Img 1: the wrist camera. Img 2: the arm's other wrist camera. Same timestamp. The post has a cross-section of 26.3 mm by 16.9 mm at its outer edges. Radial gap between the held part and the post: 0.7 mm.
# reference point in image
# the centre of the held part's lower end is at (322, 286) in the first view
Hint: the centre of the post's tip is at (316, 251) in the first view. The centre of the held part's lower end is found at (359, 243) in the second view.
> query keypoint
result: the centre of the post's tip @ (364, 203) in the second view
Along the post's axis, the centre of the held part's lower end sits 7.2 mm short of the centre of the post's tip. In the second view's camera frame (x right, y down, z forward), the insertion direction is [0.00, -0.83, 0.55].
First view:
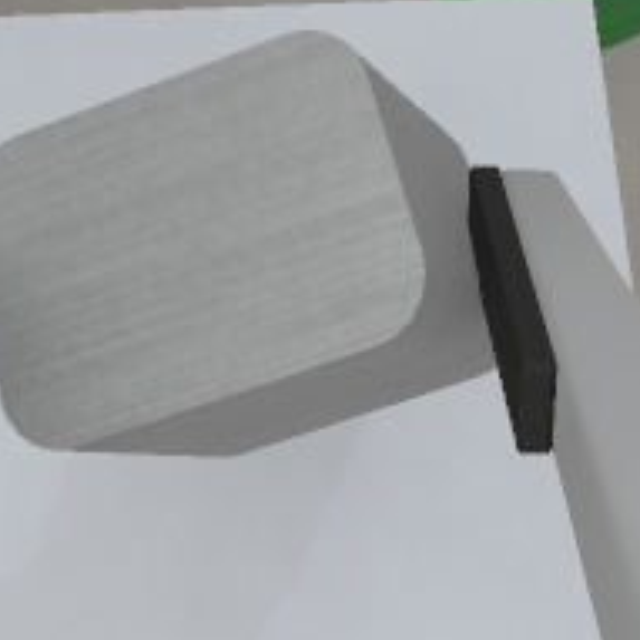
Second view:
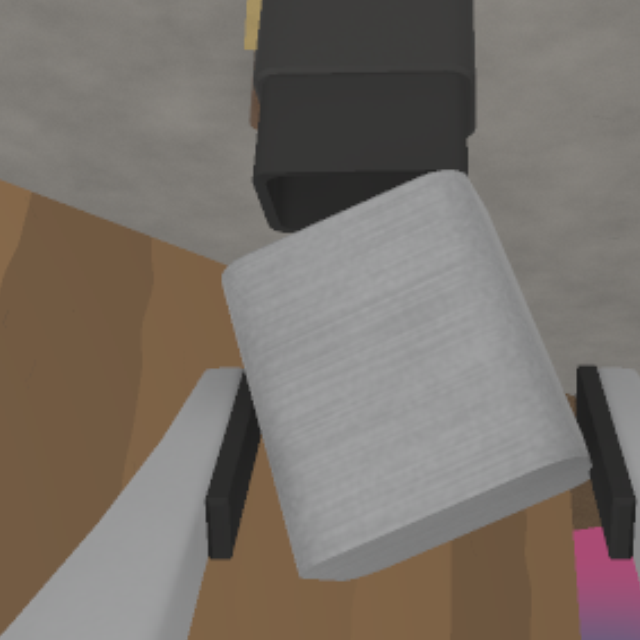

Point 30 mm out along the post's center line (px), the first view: (336, 206)
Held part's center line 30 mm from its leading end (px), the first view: (198, 239)
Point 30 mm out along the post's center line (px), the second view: (354, 448)
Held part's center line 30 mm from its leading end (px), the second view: (446, 495)
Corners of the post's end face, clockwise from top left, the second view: (248, 173), (468, 169), (468, 230), (271, 233)
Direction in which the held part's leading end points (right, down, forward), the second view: [-0.33, -0.80, 0.50]
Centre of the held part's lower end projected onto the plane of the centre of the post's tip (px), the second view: (361, 190)
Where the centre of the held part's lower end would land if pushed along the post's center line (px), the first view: (318, 293)

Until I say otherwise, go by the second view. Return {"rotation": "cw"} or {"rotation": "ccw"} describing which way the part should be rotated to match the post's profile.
{"rotation": "cw"}

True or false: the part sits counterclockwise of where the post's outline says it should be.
True.

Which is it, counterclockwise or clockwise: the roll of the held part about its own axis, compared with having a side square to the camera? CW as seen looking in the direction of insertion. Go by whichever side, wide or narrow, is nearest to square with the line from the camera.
Counterclockwise

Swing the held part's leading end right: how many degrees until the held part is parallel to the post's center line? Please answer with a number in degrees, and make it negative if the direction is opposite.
+19.7

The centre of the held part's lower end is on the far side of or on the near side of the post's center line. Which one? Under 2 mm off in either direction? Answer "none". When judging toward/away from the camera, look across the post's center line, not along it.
Near side

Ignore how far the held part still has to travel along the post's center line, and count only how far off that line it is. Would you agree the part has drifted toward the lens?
Yes

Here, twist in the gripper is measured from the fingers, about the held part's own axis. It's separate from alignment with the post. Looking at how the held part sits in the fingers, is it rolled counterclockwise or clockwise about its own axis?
Counterclockwise

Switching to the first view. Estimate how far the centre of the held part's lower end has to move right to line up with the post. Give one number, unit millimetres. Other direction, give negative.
-0.1
